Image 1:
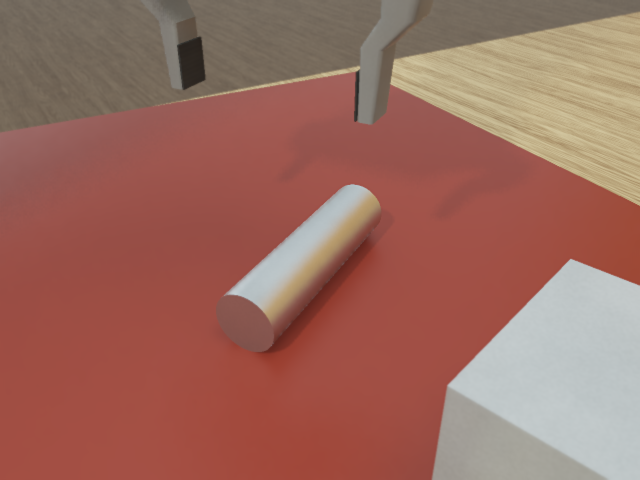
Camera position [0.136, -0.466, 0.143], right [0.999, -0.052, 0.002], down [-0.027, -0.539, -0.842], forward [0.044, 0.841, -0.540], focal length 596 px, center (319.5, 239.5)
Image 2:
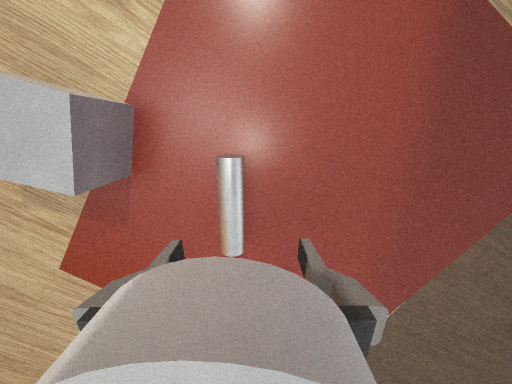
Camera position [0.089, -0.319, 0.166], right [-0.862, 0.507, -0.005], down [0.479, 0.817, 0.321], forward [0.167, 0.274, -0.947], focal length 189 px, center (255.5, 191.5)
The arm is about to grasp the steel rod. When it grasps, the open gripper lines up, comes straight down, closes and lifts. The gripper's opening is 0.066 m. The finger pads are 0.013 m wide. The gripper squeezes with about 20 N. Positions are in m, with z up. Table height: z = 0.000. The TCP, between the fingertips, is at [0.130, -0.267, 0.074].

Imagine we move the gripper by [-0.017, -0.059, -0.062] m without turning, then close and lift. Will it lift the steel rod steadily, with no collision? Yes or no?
No
